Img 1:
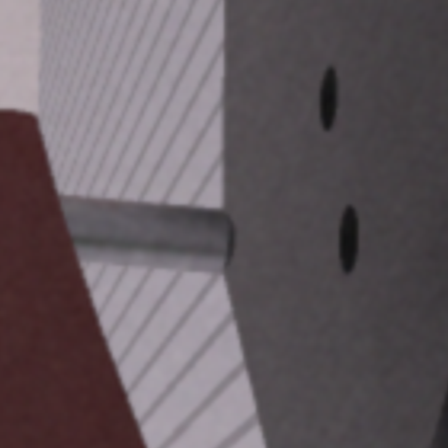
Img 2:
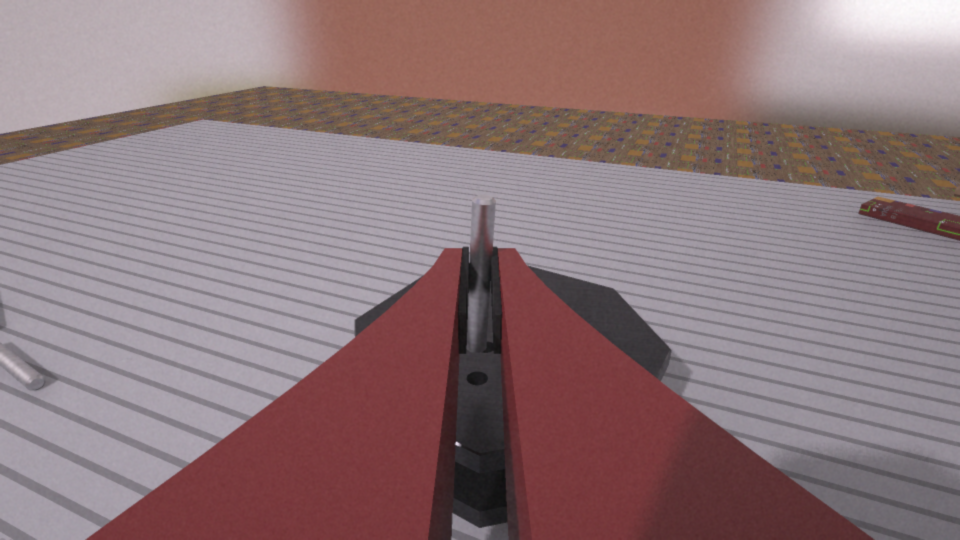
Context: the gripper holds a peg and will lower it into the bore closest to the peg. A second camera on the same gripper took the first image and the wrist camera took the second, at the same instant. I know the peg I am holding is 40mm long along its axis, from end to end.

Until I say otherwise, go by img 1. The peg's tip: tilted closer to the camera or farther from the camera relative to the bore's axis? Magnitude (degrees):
2° farther
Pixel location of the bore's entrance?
[348, 239]
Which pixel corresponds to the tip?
[229, 242]
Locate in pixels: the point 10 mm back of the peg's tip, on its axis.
[107, 231]
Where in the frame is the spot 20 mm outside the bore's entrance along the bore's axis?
[105, 225]
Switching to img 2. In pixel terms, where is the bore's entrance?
[477, 378]
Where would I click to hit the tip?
[475, 349]
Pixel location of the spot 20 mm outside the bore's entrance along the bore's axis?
[477, 313]
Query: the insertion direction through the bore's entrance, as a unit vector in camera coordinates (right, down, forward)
[0.00, 0.89, 0.46]
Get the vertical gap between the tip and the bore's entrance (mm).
9.9
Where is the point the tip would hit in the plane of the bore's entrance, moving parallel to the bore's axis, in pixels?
[476, 380]
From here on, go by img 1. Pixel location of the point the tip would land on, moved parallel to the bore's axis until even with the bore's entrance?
[349, 248]
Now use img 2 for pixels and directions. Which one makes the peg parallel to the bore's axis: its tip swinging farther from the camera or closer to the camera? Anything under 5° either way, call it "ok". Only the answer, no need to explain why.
ok
